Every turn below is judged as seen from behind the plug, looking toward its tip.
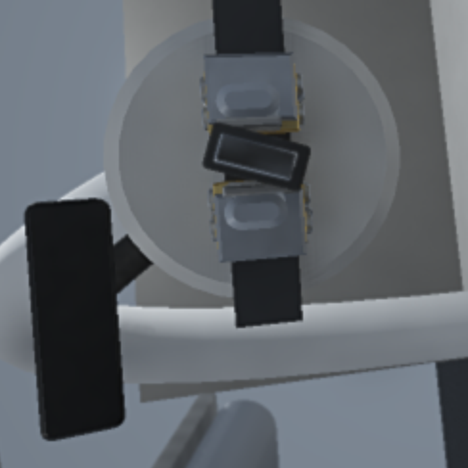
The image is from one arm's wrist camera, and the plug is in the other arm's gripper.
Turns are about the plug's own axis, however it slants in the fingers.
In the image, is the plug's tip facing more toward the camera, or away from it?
Toward

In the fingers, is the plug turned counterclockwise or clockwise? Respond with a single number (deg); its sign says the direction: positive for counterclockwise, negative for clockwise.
19
